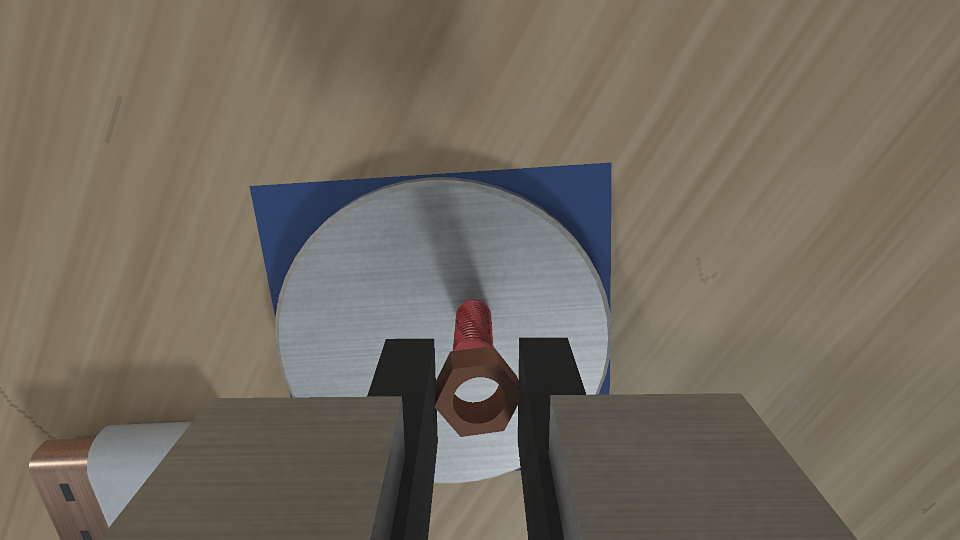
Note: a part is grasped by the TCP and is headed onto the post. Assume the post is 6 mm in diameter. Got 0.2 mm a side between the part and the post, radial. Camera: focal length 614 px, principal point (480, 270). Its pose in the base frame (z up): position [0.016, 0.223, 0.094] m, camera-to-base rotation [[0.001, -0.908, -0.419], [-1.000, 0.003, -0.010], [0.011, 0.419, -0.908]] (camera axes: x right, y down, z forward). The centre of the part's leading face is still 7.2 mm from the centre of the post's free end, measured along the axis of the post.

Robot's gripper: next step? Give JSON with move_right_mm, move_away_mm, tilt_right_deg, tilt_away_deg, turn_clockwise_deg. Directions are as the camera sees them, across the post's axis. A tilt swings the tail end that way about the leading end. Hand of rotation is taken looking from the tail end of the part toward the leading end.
{"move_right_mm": -0.3, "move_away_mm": 0.5, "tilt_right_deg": -6, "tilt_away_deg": 1, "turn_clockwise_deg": 0}

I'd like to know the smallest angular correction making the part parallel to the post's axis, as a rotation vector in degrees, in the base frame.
[-6, -1, 1]

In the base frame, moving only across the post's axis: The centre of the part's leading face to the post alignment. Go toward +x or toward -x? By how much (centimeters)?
0.05 cm -x

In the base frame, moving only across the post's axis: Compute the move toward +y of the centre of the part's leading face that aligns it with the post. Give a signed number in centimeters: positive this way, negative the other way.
0.03

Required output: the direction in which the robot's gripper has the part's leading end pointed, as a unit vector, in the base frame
[-0.10, 0.10, -0.99]
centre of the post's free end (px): (473, 357)
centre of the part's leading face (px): (474, 380)
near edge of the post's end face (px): (473, 339)
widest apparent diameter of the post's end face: 40 px
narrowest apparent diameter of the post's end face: 36 px
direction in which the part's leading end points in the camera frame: [-0.11, -0.32, 0.94]
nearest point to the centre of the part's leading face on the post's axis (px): (472, 383)
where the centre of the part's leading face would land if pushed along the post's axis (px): (475, 354)
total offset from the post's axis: 0.06 cm
